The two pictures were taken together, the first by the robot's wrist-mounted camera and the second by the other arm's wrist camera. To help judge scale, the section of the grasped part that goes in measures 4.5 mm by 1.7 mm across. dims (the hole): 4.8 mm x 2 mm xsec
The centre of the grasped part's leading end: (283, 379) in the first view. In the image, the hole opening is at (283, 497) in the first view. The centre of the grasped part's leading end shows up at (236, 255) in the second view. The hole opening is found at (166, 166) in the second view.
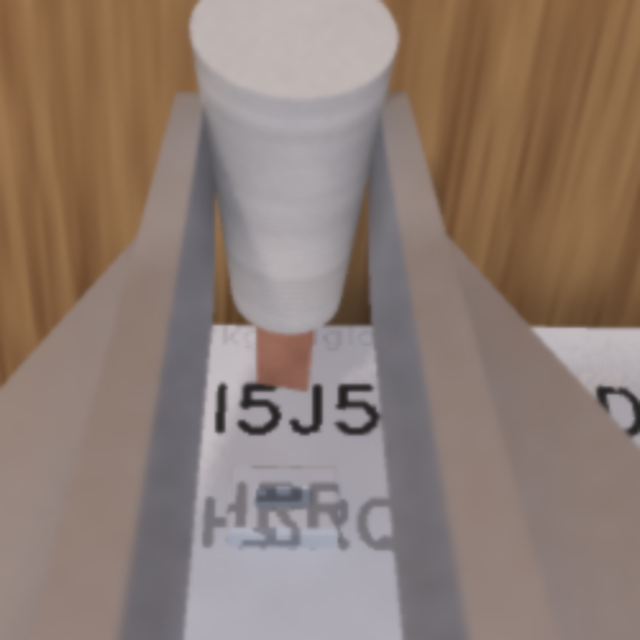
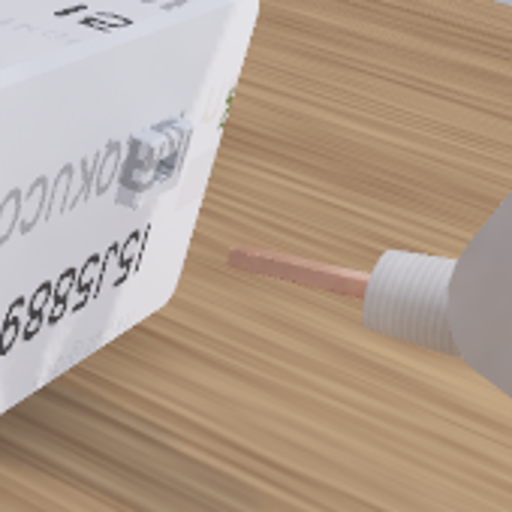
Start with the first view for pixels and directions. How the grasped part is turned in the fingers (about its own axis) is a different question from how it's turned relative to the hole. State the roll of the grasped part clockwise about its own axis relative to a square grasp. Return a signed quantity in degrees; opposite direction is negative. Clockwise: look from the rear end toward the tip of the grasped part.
11
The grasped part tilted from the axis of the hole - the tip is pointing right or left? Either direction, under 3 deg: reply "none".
none
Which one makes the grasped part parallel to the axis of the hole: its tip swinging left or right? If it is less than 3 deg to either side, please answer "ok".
ok
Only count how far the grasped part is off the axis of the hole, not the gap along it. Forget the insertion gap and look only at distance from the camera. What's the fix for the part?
Move it toward the camera.
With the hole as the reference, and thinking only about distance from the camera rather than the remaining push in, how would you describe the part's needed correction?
Closer to the camera
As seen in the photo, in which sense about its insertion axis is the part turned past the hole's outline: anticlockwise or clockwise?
clockwise
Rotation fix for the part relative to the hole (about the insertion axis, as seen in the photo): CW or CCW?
CCW
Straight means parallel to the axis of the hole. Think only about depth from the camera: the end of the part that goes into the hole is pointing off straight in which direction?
Away from the camera
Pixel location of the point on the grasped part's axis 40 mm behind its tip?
(292, 56)
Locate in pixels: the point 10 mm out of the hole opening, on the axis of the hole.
(282, 425)
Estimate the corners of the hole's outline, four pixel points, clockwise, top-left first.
(255, 487), (311, 487), (311, 507), (254, 507)
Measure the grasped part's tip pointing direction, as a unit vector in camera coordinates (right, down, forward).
[-0.01, 0.64, 0.77]
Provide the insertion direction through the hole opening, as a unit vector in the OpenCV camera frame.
[0.01, 0.75, 0.66]
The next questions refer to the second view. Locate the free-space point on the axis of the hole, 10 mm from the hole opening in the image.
(268, 203)
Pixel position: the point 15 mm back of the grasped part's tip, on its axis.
(402, 295)
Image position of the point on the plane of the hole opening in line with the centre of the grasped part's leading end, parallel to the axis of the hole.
(150, 222)
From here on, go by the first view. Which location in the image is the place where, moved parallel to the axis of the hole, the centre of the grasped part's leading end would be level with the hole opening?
(284, 441)
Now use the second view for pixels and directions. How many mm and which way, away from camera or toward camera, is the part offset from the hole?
2 mm away from the camera.
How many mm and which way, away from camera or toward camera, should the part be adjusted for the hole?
2 mm toward the camera.
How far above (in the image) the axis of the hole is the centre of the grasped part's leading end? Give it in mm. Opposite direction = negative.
-5
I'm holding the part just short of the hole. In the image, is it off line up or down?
down
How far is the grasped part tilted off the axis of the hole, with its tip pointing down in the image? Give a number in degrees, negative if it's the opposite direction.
8
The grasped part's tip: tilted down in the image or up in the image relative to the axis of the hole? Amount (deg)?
down, 8 deg
